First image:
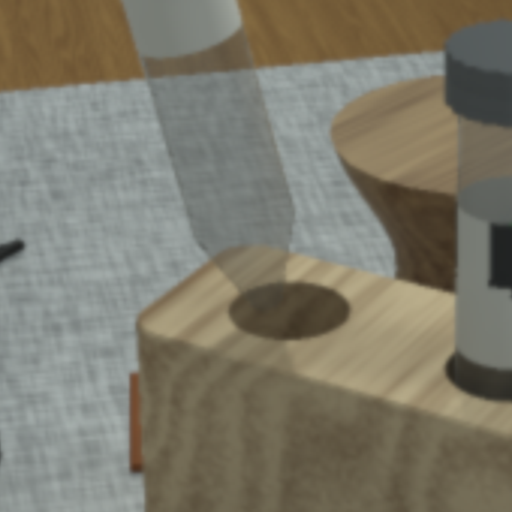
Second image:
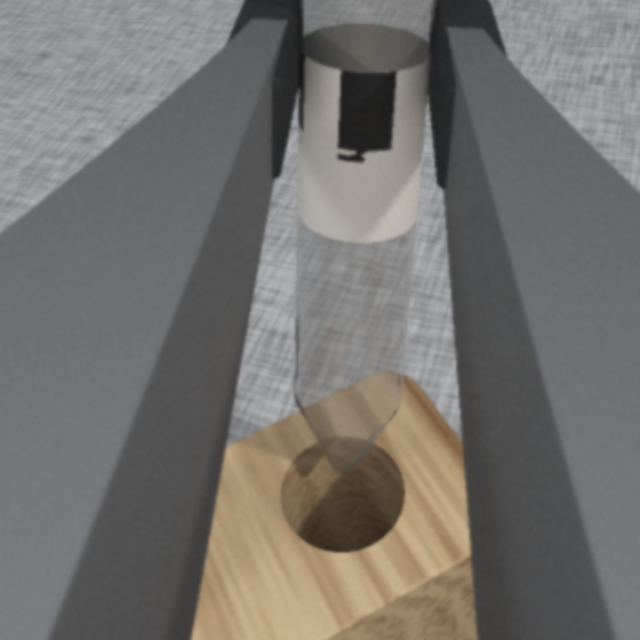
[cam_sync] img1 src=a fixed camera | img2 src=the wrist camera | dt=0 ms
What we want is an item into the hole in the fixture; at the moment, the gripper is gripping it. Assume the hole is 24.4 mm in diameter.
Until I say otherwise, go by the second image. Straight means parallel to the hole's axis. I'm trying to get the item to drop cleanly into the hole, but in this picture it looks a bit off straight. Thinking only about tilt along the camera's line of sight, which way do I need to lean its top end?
Toward the camera
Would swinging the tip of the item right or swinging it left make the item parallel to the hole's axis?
right
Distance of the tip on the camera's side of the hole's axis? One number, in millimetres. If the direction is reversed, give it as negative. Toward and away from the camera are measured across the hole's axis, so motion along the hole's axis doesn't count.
-4.5
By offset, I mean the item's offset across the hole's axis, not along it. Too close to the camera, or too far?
Too far.
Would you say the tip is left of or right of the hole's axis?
right
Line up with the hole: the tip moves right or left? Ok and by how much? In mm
1.1 mm left
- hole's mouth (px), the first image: [289, 310]
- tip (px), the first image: [267, 305]
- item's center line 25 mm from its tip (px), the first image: [235, 193]
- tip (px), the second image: [343, 463]
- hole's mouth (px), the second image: [342, 491]
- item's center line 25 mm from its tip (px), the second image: [348, 364]
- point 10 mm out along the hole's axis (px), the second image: [337, 462]
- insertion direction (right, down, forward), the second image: [0.13, 0.79, 0.59]
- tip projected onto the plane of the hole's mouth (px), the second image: [344, 469]
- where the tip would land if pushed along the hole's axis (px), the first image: [268, 315]
